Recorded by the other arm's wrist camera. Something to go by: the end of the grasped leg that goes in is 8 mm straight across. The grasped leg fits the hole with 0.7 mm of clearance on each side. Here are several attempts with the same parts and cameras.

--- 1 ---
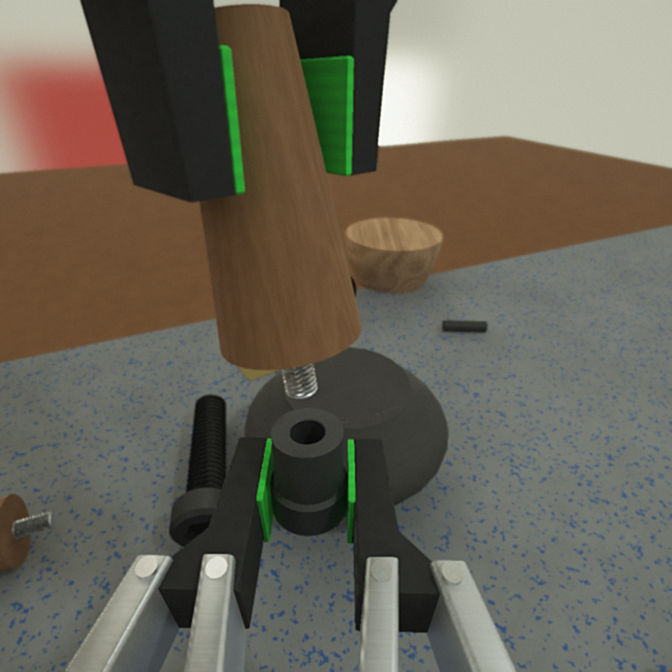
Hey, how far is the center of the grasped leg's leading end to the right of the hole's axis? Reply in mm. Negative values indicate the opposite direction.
-1.0
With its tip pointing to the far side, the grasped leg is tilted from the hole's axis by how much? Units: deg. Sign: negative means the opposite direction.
-5.1
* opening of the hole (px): (307, 431)
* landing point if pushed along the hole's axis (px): (303, 427)
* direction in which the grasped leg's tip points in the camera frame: [0.13, 0.90, 0.42]

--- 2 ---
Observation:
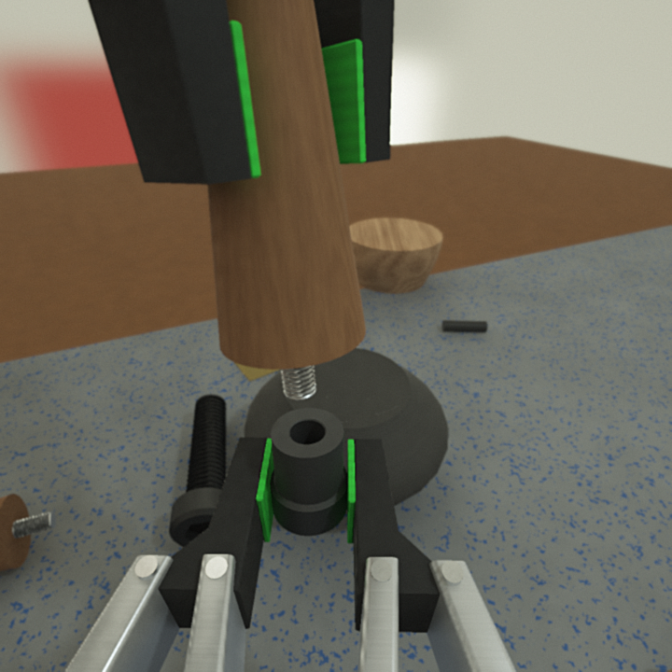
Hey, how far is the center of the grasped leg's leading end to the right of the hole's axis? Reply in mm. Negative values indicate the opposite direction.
-1.4
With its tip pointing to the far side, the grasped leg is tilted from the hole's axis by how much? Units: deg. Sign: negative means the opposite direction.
-5.0
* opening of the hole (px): (307, 431)
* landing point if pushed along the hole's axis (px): (302, 433)
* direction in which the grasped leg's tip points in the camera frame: [0.07, 0.90, 0.42]

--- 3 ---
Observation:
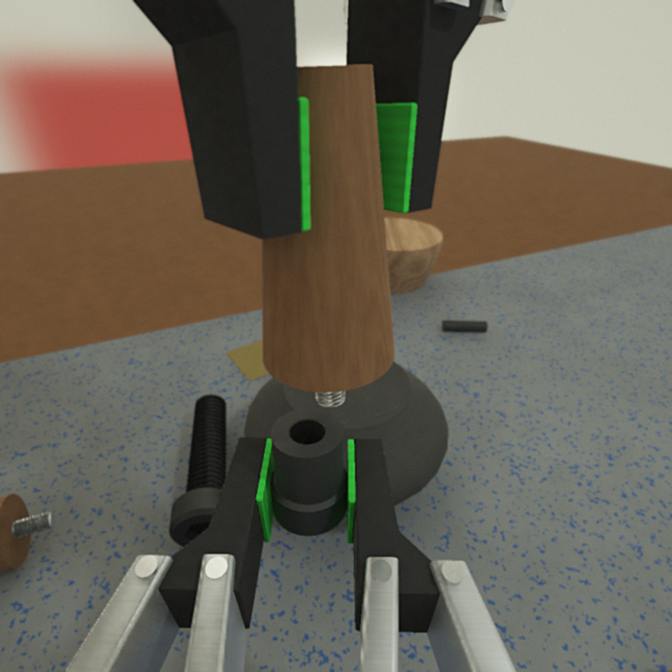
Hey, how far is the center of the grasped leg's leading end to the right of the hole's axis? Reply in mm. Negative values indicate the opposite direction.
6.3
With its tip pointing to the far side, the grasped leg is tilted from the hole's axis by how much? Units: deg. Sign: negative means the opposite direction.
1.8
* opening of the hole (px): (307, 431)
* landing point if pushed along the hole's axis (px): (330, 412)
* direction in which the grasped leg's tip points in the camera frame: [0.03, 0.85, 0.52]

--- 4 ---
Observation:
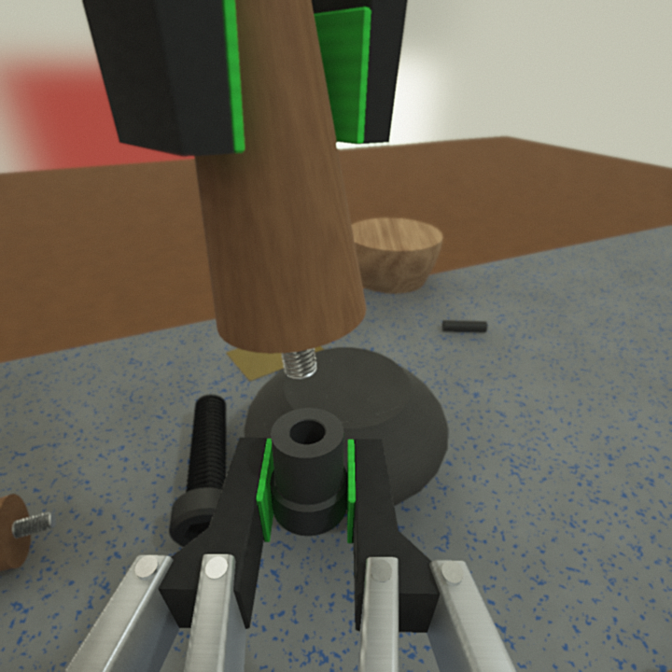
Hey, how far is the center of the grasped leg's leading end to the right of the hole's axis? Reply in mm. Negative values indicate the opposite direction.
-1.0
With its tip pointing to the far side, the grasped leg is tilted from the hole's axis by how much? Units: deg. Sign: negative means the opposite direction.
0.6
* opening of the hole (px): (307, 431)
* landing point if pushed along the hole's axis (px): (303, 429)
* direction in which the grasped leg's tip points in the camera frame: [0.09, 0.86, 0.51]

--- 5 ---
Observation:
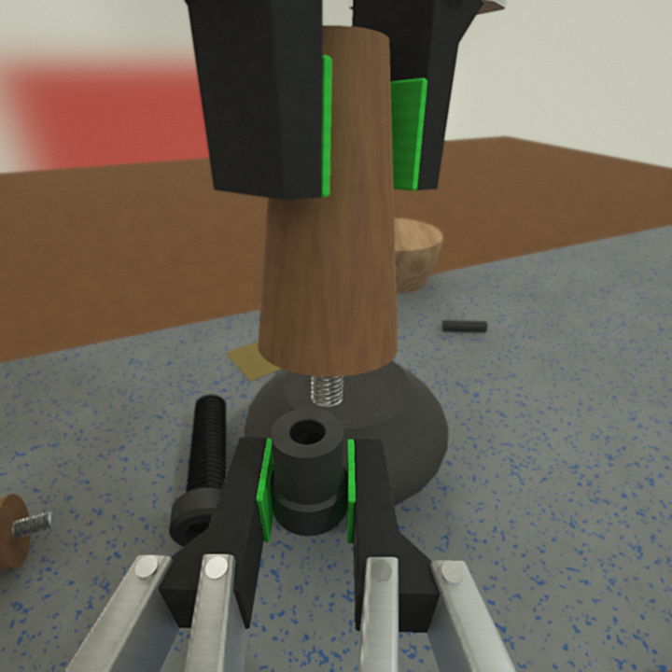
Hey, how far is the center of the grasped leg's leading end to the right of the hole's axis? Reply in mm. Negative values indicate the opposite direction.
5.2
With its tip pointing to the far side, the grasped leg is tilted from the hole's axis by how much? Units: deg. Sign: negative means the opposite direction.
-6.0
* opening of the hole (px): (307, 431)
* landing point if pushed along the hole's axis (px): (327, 427)
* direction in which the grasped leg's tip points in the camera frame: [-0.02, 0.92, 0.40]

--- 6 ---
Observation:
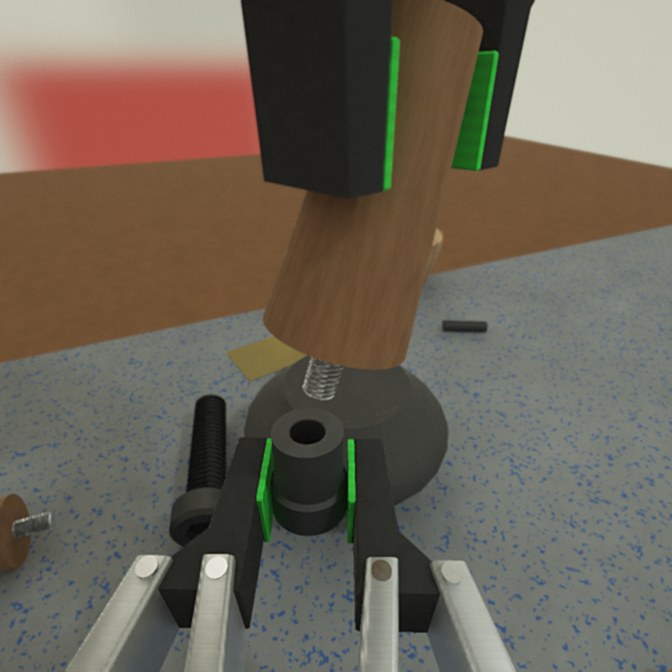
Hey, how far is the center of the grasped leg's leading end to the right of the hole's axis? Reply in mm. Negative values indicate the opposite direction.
3.0
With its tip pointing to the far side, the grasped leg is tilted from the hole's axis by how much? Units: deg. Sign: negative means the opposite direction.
-7.0
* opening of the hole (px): (307, 431)
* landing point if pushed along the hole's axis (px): (319, 439)
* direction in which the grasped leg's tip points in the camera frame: [-0.26, 0.90, 0.36]
